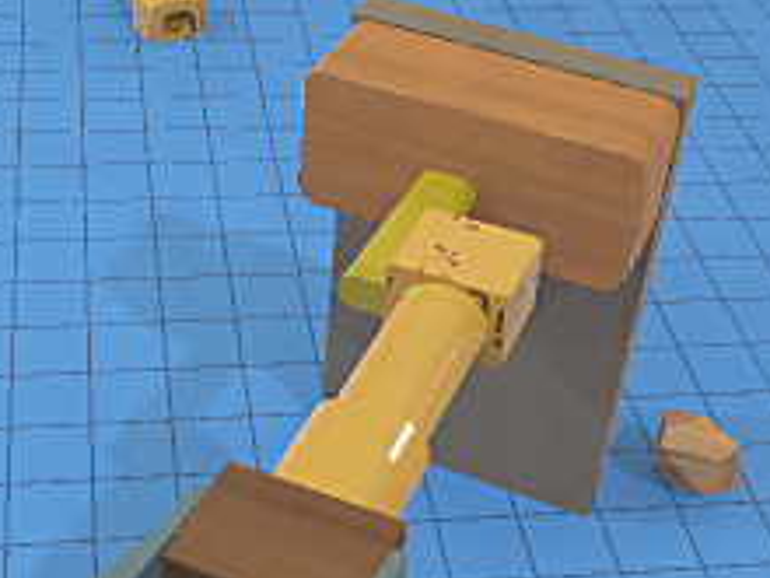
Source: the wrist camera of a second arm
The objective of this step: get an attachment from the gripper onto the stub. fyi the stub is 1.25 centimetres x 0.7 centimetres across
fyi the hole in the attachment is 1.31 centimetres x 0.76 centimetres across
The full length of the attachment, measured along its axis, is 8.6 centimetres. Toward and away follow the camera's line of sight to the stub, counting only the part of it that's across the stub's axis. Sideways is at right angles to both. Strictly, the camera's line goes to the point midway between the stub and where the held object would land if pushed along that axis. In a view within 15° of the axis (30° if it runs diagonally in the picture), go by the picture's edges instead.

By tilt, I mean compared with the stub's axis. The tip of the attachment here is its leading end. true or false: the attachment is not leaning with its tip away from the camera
true

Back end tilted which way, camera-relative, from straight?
Away from the camera.
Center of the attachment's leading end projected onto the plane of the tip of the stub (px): (490, 242)
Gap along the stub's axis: 5.1 mm

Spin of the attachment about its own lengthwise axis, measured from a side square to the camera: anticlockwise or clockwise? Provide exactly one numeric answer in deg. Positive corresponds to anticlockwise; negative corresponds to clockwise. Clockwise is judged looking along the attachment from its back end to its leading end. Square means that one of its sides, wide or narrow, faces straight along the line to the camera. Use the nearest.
+19
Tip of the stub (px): (368, 296)
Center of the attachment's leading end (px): (479, 257)
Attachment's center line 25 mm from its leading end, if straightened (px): (425, 340)
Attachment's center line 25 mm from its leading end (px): (425, 347)

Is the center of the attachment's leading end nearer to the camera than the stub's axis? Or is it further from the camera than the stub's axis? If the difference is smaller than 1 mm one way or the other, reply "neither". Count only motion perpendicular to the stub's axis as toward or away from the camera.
Nearer

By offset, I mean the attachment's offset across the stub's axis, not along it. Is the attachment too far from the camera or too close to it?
Too close to the camera, by 25.6 mm.
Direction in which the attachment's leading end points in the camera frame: [0.42, -0.61, 0.68]
